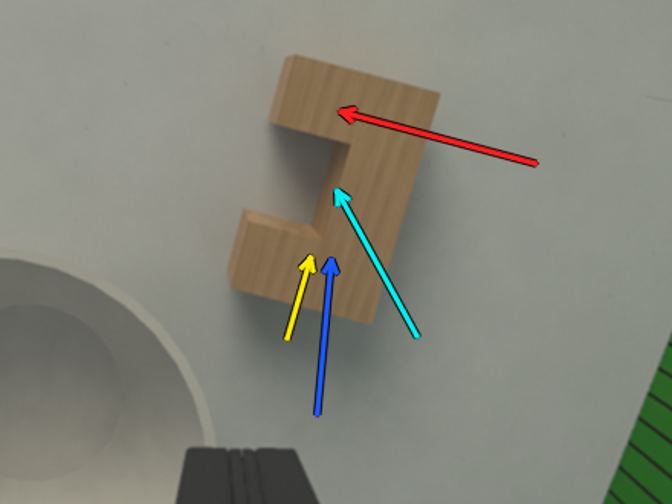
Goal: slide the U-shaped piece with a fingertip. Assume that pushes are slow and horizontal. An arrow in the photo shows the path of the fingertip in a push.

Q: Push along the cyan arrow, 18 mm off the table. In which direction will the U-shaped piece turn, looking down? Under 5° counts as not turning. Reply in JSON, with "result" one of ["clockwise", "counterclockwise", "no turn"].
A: {"result": "clockwise"}
